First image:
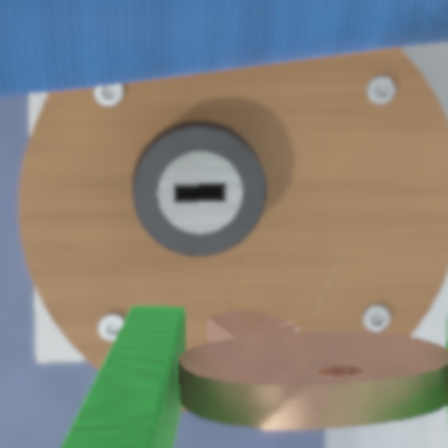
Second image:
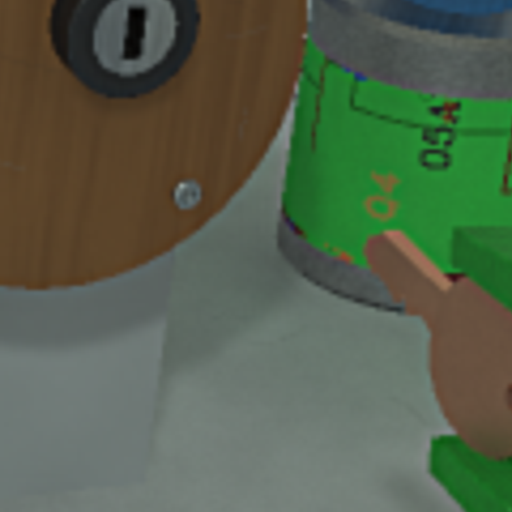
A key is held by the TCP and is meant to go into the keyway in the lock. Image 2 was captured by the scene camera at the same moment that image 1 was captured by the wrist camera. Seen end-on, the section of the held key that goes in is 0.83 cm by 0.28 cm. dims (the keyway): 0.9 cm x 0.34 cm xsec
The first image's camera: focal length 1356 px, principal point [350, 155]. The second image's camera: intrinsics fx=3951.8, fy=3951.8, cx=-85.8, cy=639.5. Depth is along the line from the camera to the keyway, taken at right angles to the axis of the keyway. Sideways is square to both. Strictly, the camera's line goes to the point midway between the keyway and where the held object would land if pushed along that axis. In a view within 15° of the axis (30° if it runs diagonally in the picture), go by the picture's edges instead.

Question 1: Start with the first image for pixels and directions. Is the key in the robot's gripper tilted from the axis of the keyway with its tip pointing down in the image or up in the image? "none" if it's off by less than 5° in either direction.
down

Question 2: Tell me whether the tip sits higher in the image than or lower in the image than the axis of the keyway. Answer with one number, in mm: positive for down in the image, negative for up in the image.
-1.8

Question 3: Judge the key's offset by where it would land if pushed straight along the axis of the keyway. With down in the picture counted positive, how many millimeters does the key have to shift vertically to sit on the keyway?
1.8 mm

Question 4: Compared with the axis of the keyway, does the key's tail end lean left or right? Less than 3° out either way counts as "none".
right

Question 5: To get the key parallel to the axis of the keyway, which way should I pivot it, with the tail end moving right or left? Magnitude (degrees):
9° left

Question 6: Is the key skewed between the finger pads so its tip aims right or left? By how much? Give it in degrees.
17° left
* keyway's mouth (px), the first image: [200, 192]
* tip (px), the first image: [237, 322]
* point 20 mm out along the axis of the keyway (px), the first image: [207, 219]
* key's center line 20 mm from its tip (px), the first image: [284, 354]
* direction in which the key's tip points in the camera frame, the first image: [-0.31, -0.04, 0.95]
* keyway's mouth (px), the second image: [134, 32]
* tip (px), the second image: [372, 243]
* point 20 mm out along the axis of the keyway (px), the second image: [187, 81]
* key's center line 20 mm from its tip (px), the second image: [450, 321]
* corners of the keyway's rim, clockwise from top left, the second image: [128, 6], [148, 5], [141, 58], [121, 59]
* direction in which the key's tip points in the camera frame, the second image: [-0.47, -0.61, 0.64]
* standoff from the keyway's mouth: 80.0 mm
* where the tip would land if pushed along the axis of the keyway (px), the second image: [145, 31]
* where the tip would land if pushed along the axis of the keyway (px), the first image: [200, 182]

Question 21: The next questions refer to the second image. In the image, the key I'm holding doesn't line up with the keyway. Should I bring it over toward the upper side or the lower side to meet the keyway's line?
lower
